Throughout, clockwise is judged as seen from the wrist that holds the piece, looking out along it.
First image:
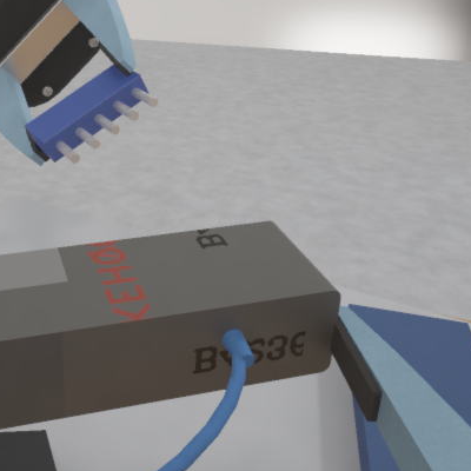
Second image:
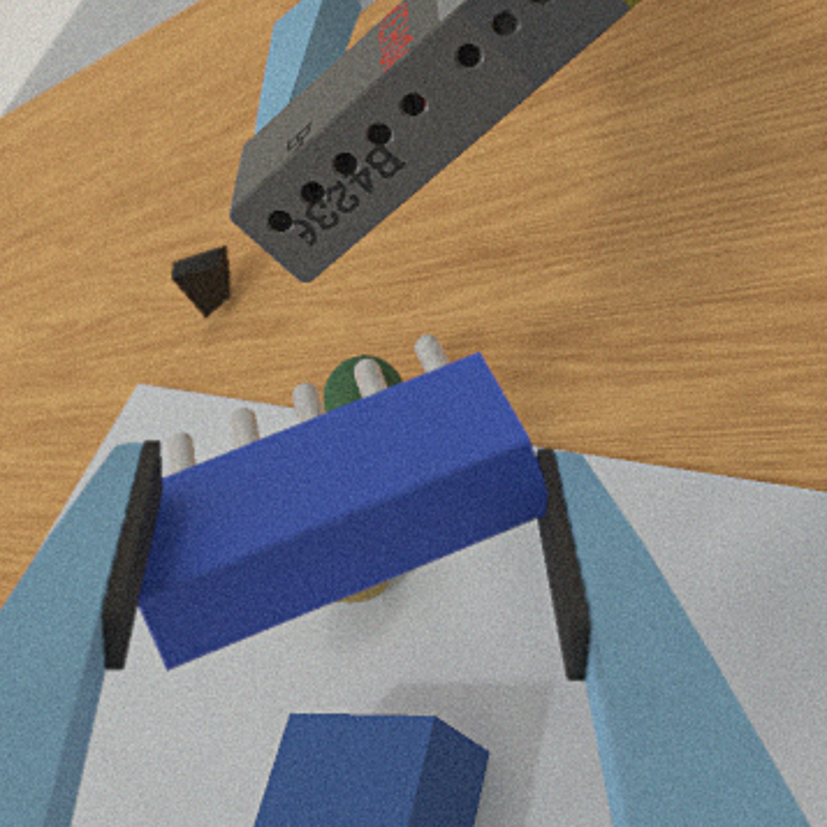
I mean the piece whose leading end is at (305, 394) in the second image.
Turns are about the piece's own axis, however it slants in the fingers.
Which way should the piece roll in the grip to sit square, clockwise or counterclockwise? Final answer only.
clockwise
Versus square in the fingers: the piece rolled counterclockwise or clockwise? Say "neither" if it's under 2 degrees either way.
counterclockwise
